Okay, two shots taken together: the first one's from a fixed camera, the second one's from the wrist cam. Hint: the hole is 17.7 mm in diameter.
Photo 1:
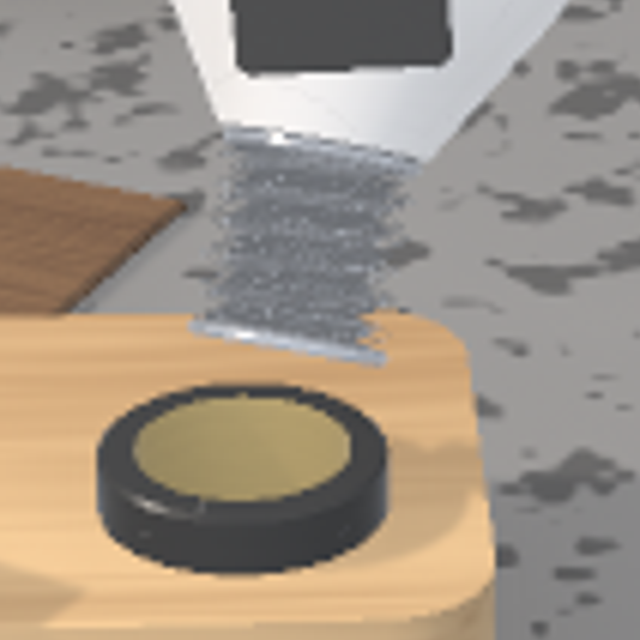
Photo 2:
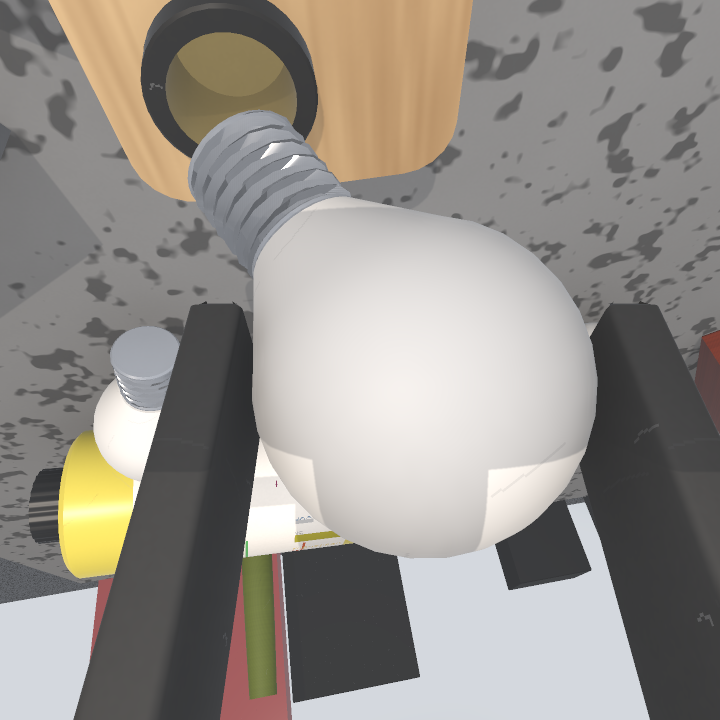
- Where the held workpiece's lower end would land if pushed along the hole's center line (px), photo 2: [240, 125]
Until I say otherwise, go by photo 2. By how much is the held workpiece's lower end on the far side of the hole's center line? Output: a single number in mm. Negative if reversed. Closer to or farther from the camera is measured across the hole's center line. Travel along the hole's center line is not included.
3.6
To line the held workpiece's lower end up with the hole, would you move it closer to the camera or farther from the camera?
Closer
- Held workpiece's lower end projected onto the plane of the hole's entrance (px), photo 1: [287, 446]
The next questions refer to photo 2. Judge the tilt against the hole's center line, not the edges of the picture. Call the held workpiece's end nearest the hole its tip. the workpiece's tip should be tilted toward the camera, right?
no
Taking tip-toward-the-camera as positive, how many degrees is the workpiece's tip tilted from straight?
6.8 degrees
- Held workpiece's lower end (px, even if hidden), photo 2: [242, 162]
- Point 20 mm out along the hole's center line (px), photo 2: [237, 195]
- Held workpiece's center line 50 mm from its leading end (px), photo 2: [481, 462]
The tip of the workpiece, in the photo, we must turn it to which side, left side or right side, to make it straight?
right
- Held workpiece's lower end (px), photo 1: [286, 350]
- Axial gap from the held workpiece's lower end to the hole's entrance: 8.8 mm
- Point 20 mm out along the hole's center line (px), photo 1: [238, 226]
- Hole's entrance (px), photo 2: [233, 101]
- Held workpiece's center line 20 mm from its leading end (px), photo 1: [330, 107]
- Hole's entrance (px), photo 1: [242, 447]
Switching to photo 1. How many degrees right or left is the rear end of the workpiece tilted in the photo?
11.0° right.
